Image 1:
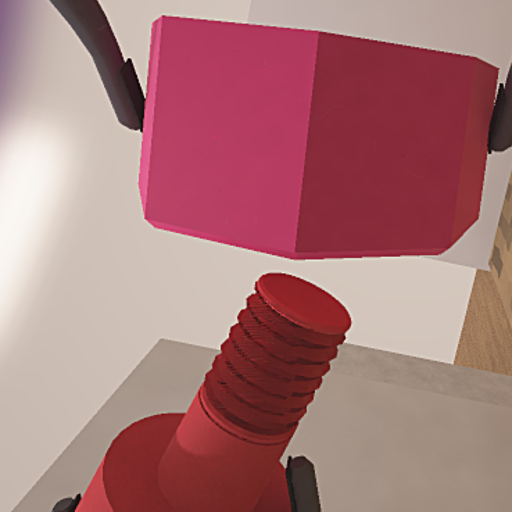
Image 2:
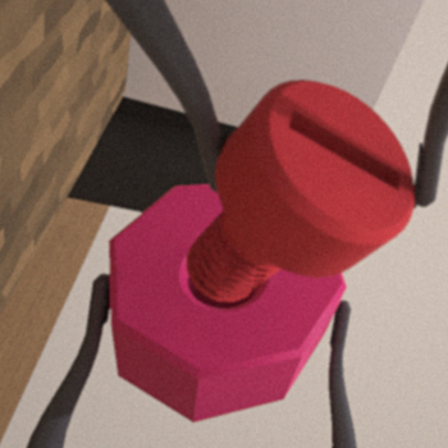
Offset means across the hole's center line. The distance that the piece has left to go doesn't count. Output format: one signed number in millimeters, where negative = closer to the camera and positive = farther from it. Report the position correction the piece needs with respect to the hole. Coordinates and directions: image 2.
7.1
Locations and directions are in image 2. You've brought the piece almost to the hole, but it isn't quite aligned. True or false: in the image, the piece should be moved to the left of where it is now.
False
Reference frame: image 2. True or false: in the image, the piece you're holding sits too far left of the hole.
True
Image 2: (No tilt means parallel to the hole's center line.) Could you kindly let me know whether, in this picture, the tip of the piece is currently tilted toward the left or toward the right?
The tip is tilted toward the left.
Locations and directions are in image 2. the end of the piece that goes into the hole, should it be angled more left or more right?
right
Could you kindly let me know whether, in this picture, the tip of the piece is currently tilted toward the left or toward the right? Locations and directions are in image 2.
The tip is tilted toward the left.
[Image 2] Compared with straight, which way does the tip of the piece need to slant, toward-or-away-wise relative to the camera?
Toward the camera
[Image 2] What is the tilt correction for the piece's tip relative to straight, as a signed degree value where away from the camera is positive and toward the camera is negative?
-5°
